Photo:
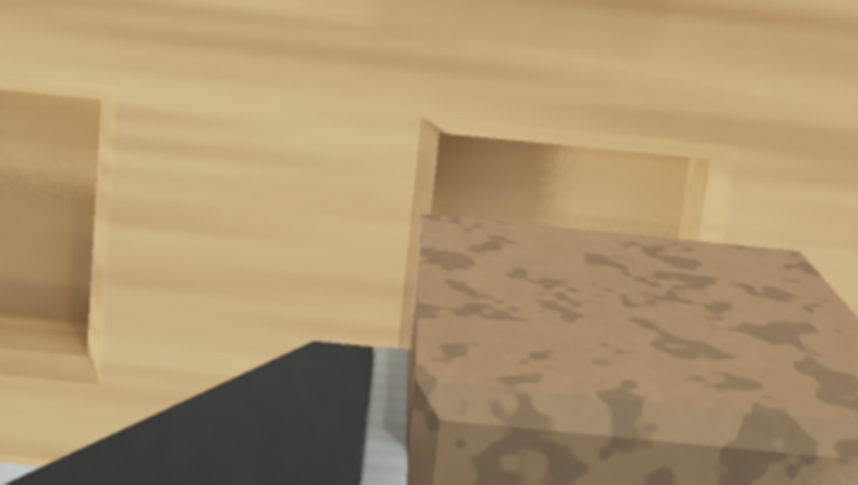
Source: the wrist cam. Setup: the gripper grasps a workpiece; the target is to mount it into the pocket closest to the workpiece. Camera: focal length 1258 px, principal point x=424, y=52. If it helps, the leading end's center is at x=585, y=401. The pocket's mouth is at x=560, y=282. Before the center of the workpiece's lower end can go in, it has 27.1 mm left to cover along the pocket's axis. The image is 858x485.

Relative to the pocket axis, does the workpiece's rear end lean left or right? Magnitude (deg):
0°

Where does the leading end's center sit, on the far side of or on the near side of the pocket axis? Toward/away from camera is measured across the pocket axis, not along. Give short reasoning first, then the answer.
Leading end at x=585, y=401, pocket at x=560, y=282
Gap along the axis ≈ 27.1 mm
Pushed straight in, it lands at x=542, y=240
Its miss has a component of 44.5 px to the near side
Scale that way ≈ 12.56 px/mm
Offset = 44.5 / 12.56 = 3.5 mm
So: Near side

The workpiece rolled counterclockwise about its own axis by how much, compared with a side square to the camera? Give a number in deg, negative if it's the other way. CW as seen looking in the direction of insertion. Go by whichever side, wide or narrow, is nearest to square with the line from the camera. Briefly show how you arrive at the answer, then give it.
Across its leading end, its midline runs from x=421, y=385 to x=748, y=417
Square to the camera, that would run from x=426, y=440 to x=746, y=361
So it's rolled about 21° clockwise
So: -21

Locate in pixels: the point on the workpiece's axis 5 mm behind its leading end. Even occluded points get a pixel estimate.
x=597, y=445

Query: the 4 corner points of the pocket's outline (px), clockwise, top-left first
x=439, y=137, x=714, y=164, x=677, y=421, x=412, y=396

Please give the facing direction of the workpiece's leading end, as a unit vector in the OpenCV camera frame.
[0.01, -0.17, 0.98]
